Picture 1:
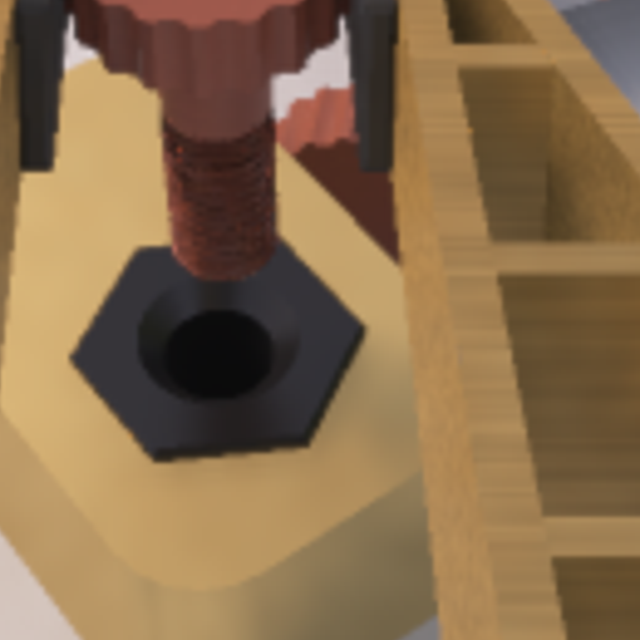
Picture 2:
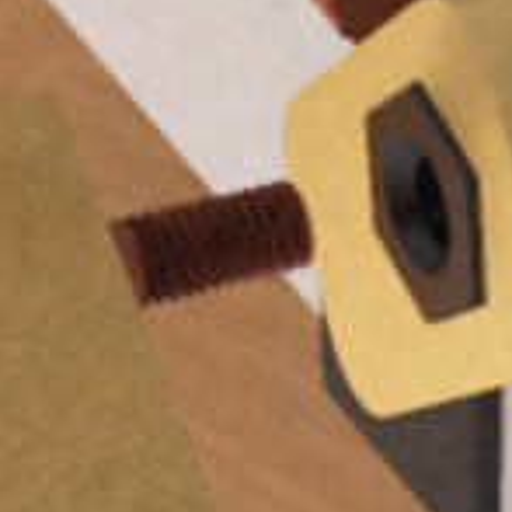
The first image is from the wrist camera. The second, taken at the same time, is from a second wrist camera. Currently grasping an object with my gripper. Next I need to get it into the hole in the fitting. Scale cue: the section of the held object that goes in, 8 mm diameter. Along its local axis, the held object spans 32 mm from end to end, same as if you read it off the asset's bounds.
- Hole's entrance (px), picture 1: [218, 338]
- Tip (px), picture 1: [224, 240]
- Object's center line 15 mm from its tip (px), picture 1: [215, 98]
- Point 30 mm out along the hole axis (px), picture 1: [199, 58]
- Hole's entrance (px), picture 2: [416, 207]
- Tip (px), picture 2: [296, 223]
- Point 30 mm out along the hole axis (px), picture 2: [79, 287]
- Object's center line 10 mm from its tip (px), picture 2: [183, 250]
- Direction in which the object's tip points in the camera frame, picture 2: [0.95, -0.21, 0.23]
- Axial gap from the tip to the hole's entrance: 10.7 mm
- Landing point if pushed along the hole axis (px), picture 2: [414, 195]
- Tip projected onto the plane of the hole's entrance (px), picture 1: [230, 333]
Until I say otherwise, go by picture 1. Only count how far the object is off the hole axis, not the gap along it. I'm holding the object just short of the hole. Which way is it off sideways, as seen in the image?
Right.
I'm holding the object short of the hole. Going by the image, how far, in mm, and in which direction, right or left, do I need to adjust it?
0.9 mm, left
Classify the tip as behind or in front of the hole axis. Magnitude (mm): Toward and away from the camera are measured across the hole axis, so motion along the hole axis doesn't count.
Behind, 0.3 mm
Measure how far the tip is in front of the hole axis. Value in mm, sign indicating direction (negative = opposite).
-0.3
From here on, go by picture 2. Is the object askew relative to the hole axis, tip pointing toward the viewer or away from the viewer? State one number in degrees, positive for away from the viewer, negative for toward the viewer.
0
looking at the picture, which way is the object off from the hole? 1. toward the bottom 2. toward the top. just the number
2
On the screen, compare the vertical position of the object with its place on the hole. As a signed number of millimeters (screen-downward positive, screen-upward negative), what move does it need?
+1.0 mm
